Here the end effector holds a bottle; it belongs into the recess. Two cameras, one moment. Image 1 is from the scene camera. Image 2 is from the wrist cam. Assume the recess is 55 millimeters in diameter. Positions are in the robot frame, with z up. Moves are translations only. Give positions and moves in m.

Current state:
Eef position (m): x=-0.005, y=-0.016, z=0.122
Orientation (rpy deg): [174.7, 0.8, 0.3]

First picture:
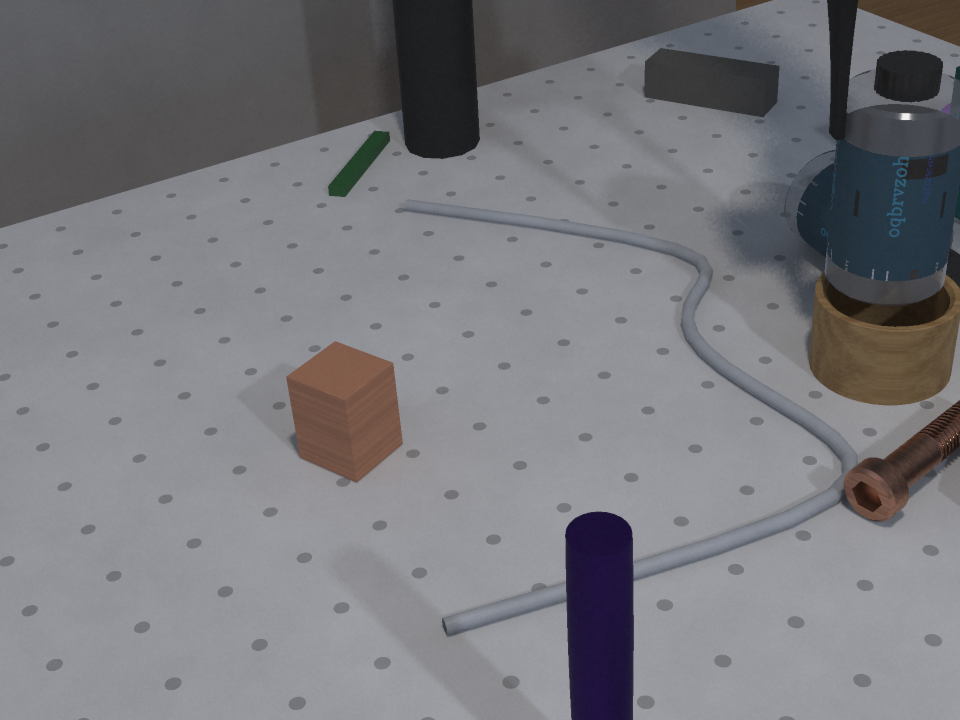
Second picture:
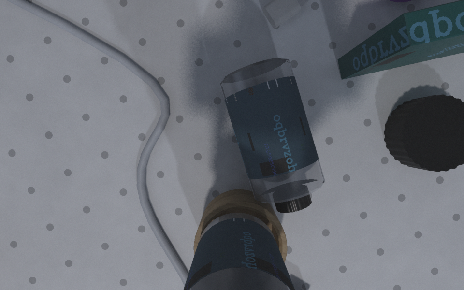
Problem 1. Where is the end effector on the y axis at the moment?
-0.016 m

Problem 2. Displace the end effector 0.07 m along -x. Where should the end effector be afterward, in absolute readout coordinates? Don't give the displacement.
x=-0.075, y=-0.016, z=0.122

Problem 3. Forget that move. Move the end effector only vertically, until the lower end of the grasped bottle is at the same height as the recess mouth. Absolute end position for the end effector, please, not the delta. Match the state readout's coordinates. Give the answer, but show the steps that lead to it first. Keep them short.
Now at x=-0.005, y=-0.016, z=0.122
Move by x=0.000, y=0.000, z=-0.007
x: -0.005 + 0.000 = -0.005
y: -0.016 + 0.000 = -0.016
z: 0.122 - 0.007 = 0.115
Answer: x=-0.005, y=-0.016, z=0.115
